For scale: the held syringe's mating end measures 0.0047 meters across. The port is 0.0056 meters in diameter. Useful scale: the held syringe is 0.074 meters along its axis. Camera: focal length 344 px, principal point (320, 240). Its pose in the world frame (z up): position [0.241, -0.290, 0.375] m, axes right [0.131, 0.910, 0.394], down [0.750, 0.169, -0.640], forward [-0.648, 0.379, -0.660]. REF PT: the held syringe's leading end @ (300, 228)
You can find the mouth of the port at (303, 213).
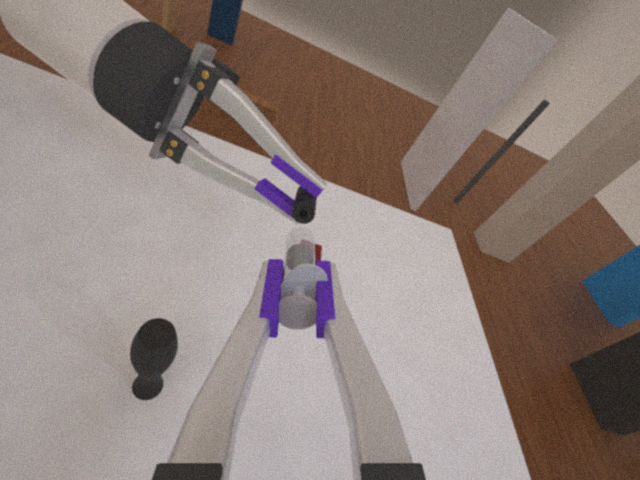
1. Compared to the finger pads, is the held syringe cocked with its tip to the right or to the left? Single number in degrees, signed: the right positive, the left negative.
0

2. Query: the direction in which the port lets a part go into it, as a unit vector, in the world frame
[-0.93, 0.28, -0.25]
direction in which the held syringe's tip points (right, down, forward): [-0.03, -0.54, 0.84]
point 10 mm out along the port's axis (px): (302, 220)

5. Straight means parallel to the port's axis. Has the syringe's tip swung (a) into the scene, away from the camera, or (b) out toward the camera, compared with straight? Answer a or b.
b

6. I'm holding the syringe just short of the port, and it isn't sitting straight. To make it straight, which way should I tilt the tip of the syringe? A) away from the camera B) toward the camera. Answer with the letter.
A
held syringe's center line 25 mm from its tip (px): (299, 251)

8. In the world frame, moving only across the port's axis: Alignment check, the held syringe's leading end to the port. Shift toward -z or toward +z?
+z

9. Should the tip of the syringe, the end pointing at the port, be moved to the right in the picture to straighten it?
Yes

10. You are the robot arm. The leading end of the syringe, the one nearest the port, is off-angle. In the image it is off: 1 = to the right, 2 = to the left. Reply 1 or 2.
2
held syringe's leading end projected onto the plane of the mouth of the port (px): (302, 217)

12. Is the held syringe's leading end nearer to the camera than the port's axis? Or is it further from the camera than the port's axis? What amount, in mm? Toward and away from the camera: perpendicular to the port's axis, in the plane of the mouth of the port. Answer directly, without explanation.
further, 2.8 mm
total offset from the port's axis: 2.8 mm
